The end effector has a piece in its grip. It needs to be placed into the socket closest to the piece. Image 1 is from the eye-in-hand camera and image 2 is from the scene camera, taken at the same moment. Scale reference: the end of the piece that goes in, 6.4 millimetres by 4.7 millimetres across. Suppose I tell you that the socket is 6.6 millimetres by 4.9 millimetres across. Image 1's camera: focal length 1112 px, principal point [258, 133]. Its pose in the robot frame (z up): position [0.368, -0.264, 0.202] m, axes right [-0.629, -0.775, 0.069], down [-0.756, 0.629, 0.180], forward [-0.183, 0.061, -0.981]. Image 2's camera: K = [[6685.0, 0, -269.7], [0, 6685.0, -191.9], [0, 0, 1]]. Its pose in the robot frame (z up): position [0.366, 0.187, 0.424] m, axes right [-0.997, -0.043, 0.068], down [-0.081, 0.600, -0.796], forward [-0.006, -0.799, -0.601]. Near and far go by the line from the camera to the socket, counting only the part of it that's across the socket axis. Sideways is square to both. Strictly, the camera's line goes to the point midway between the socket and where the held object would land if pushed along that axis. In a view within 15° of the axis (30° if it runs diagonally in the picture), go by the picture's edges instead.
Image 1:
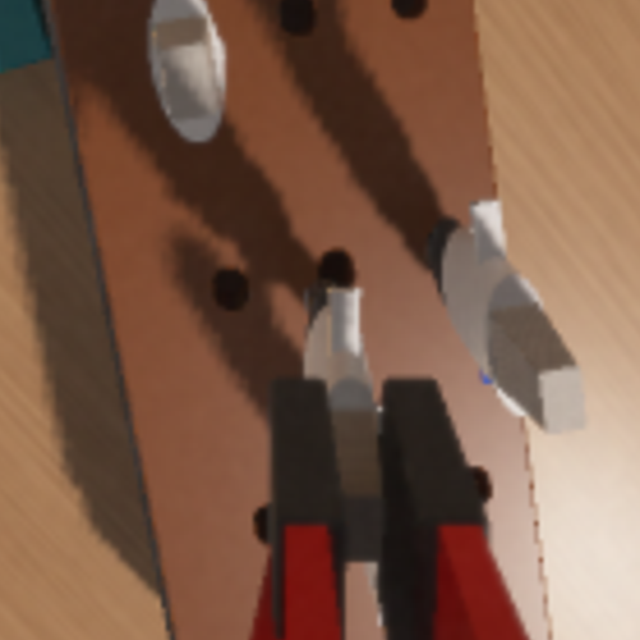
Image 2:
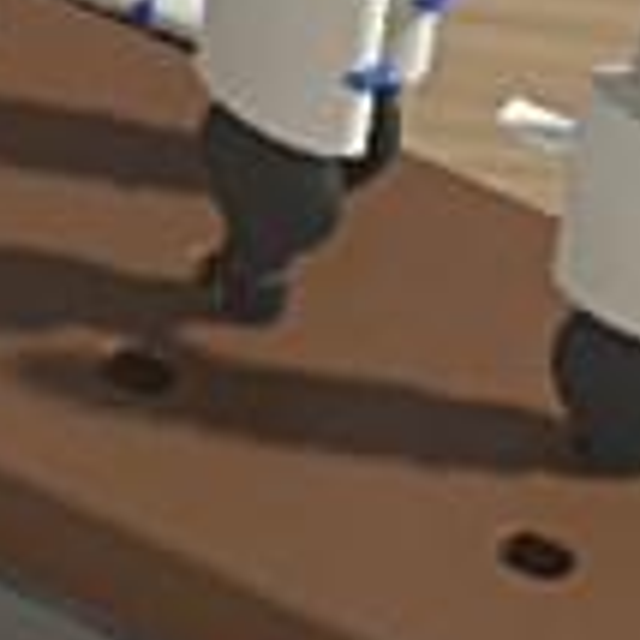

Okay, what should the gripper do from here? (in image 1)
Tilt the piece's rear end 4° to the right, pivoting on its tip. Turn it 9° anticlockwise, as seen from its rear end. Move the piece 3.5 mm to the right and 3.1 mm nearer to the camera. Then slide it straight in.
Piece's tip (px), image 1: [322, 299]
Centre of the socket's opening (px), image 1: [336, 270]
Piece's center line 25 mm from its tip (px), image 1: [334, 372]
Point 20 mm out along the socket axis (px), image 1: [358, 318]
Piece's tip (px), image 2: [250, 303]
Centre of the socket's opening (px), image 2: [226, 271]
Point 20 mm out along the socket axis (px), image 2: [253, 92]
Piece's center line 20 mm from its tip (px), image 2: [274, 134]
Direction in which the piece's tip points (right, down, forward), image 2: [-0.05, 0.75, 0.66]
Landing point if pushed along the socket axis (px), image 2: [250, 306]
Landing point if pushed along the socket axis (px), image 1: [322, 298]
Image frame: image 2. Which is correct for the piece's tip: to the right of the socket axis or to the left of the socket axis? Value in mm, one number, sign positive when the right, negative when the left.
2.4
